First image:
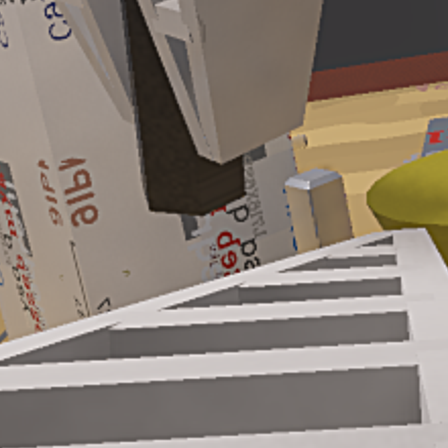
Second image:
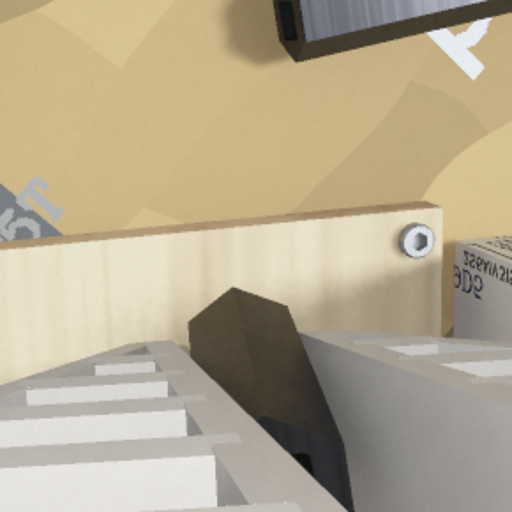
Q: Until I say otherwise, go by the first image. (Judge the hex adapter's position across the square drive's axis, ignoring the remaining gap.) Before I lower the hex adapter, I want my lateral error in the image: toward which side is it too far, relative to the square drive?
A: The left.
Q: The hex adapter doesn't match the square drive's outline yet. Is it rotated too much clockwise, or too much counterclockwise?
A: It's rotated too much counterclockwise.
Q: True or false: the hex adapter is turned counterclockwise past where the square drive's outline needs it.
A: True
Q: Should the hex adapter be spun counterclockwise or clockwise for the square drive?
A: Clockwise
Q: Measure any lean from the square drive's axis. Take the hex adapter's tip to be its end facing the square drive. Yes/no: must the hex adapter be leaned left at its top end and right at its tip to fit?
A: yes
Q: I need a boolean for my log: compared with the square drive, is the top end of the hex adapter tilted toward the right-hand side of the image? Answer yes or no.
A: yes
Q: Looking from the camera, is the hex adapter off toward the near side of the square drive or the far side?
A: Near side
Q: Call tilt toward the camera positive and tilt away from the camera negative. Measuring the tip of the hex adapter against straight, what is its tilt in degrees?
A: -12°
